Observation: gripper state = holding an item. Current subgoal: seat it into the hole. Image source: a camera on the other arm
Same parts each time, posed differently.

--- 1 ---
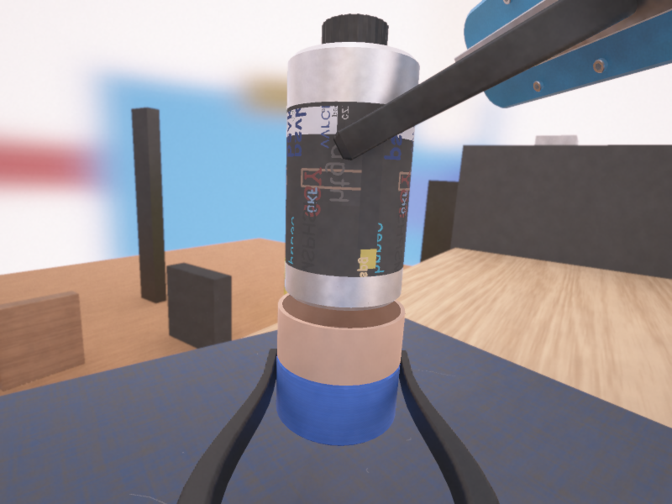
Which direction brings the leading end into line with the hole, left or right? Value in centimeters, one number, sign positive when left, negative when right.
0.02

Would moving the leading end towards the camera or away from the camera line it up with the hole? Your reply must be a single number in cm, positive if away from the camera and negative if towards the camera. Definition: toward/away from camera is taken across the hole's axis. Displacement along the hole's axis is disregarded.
0.00

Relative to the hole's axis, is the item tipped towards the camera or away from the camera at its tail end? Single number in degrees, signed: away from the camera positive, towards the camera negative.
0

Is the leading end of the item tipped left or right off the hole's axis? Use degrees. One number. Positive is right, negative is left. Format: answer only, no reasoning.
1
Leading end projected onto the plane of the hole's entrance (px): (341, 304)
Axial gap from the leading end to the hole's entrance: 0.58 cm

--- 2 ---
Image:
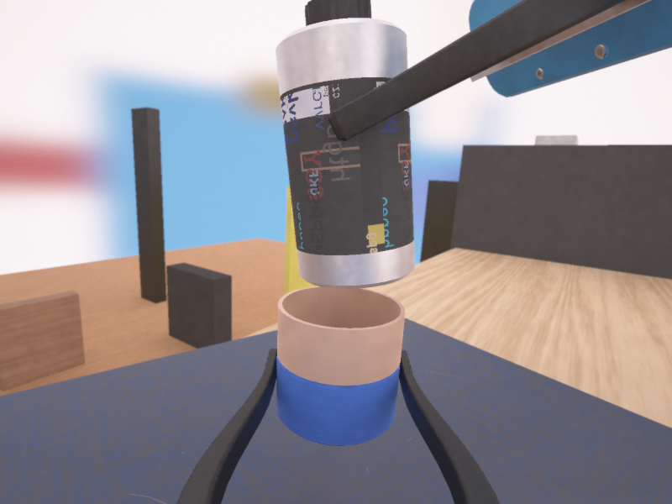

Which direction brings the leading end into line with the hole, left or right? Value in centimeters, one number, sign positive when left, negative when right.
0.57

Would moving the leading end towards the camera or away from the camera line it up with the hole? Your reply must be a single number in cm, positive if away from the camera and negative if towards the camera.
-0.34

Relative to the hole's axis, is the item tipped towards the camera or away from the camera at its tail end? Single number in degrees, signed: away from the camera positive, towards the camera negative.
-1

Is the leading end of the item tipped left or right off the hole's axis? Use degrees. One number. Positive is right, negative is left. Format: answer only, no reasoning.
8
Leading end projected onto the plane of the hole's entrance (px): (354, 302)
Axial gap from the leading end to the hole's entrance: 1.40 cm

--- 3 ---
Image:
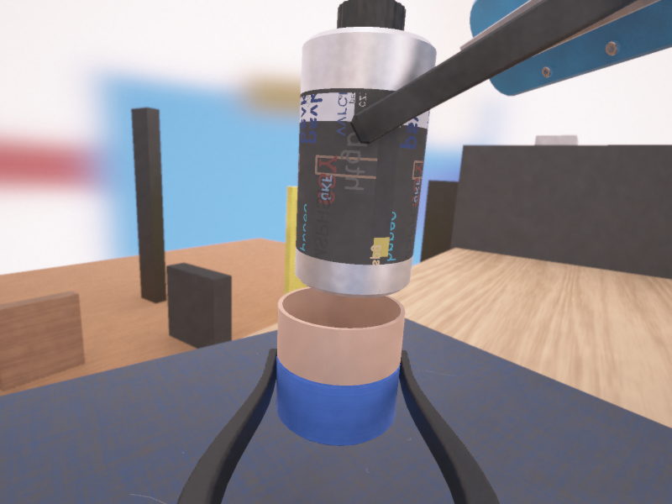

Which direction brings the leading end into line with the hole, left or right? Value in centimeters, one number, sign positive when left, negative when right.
0.38

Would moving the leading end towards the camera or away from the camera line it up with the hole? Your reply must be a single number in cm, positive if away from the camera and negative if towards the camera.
-0.33

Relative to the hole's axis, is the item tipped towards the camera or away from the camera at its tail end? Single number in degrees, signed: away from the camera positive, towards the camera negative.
-3

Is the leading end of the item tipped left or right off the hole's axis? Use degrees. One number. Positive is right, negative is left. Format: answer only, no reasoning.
-1
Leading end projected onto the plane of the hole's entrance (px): (350, 302)
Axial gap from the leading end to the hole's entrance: 1.11 cm

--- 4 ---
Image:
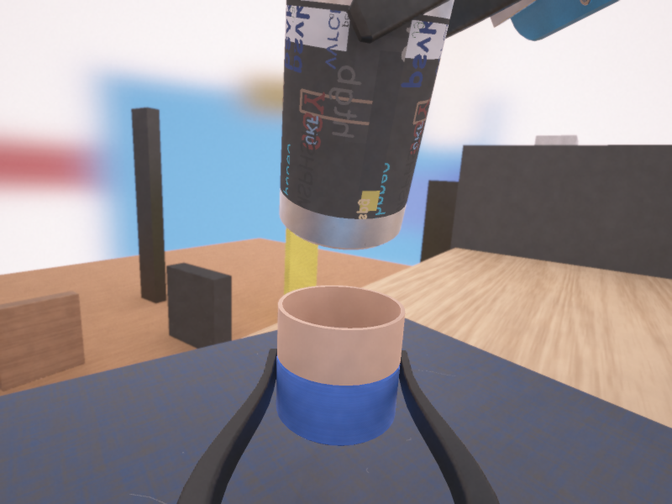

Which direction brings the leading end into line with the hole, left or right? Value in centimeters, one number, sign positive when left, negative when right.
-0.26

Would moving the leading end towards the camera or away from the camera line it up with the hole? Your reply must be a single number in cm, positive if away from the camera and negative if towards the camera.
0.12

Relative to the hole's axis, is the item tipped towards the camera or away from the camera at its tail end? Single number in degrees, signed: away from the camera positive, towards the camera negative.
-20

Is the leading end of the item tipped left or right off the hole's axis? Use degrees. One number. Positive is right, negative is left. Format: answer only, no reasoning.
-4
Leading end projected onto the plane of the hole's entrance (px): (335, 304)
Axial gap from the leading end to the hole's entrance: 3.67 cm

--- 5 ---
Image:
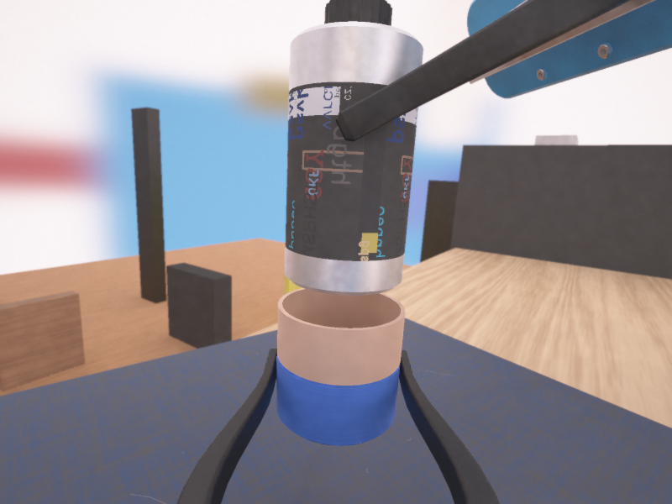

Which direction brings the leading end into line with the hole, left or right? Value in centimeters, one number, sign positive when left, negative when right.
0.00

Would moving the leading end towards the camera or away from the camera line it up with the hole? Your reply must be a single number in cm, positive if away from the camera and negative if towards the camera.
0.00

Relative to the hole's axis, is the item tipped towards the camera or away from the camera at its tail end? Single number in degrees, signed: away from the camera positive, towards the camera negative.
0

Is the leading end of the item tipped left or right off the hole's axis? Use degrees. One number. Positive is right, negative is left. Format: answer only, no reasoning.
0
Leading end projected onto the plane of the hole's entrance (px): (341, 304)
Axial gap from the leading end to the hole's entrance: 1.17 cm

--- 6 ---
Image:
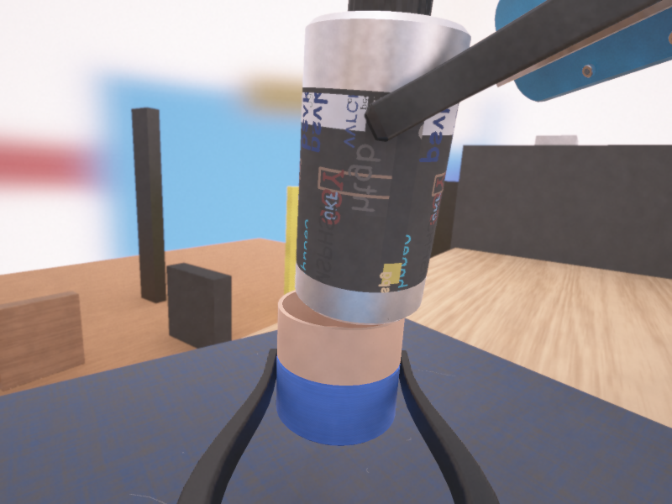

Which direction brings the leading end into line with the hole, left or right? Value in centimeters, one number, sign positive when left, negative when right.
0.64

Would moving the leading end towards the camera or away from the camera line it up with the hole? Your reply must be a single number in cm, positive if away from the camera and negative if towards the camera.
1.23

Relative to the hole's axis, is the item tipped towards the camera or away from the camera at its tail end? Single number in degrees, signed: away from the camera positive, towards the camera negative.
-10

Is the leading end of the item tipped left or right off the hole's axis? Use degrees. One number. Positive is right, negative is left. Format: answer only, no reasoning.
-2
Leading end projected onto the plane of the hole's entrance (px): (355, 315)
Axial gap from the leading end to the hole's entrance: 0.96 cm
